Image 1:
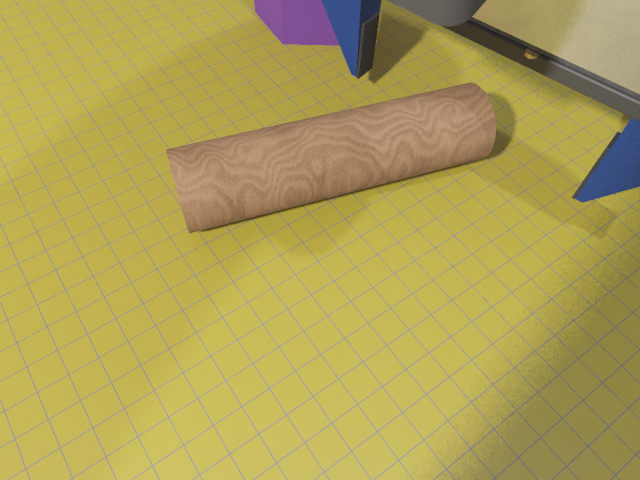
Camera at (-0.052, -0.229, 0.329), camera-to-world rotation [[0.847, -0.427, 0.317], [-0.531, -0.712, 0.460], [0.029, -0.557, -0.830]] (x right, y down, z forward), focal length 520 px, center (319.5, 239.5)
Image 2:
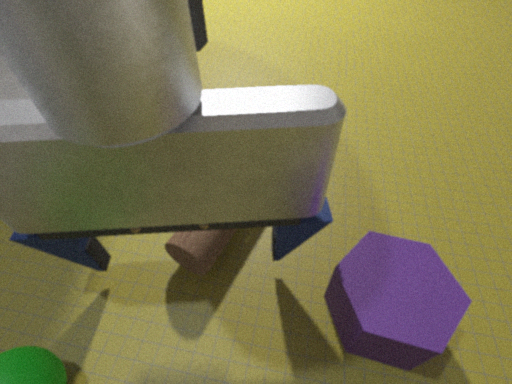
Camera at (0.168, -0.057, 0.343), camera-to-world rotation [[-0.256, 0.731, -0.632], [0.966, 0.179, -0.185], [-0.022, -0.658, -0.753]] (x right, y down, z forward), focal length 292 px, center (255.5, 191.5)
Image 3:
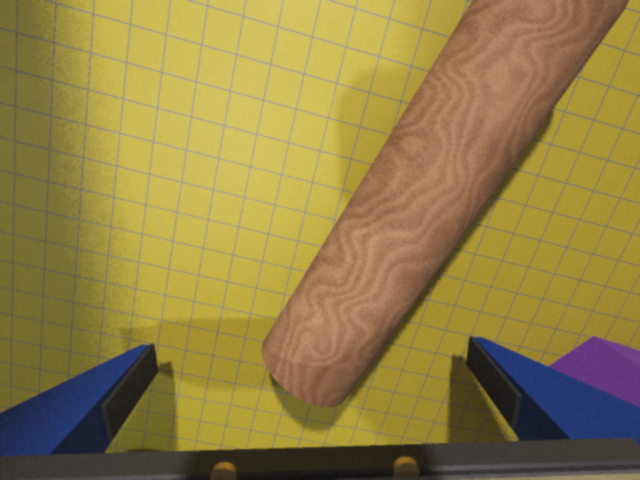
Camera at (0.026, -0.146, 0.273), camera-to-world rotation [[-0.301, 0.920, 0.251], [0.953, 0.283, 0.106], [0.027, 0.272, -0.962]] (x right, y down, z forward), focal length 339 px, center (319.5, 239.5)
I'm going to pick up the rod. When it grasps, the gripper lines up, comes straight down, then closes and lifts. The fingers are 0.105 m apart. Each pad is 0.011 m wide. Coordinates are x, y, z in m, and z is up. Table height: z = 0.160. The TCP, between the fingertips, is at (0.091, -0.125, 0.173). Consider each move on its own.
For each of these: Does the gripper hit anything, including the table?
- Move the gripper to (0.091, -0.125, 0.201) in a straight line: No
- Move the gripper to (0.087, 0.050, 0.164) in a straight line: Yes
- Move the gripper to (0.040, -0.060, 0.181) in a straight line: Yes
